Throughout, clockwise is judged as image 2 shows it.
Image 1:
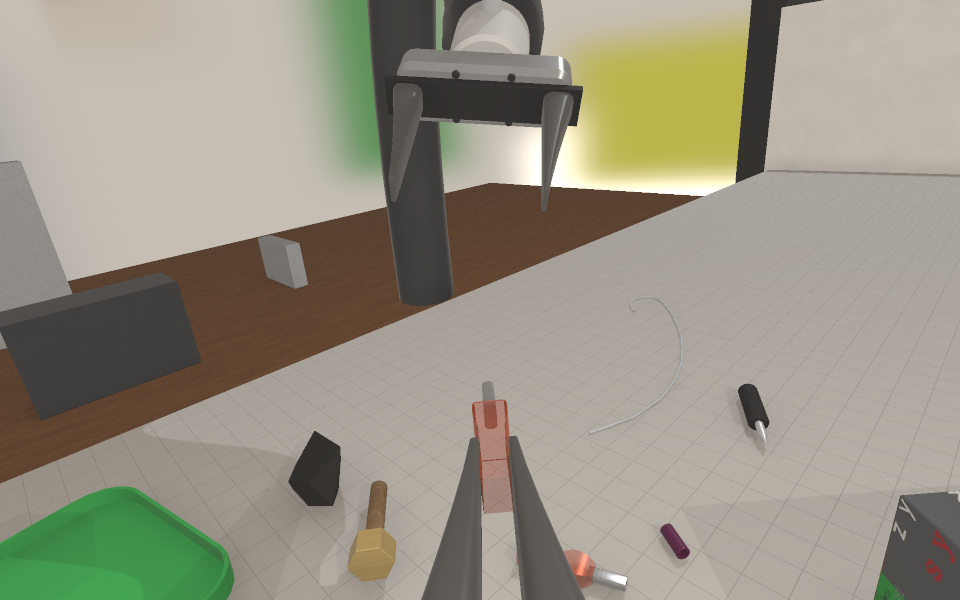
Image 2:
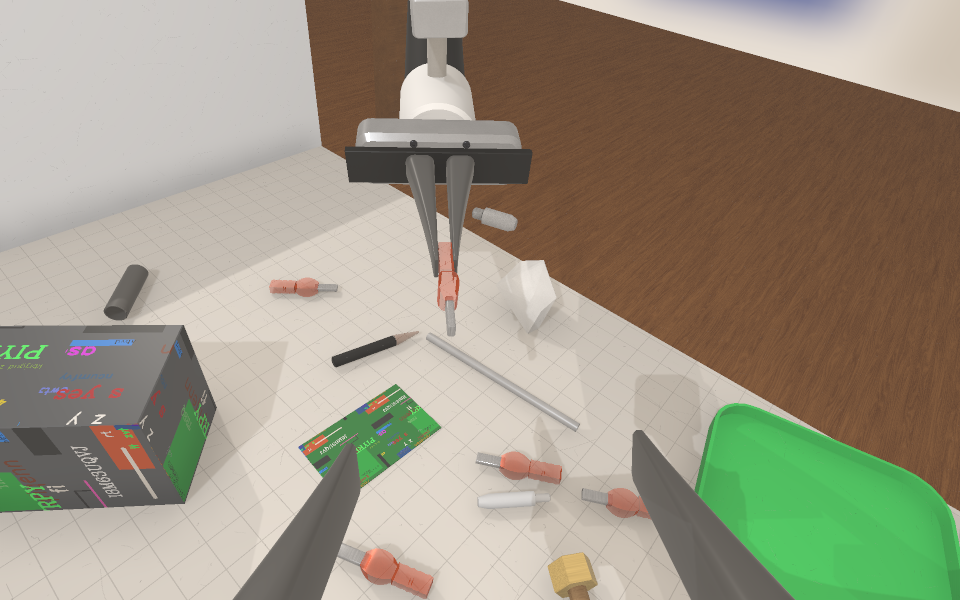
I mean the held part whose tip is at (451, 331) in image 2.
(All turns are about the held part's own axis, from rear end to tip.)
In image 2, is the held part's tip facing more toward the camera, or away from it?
toward
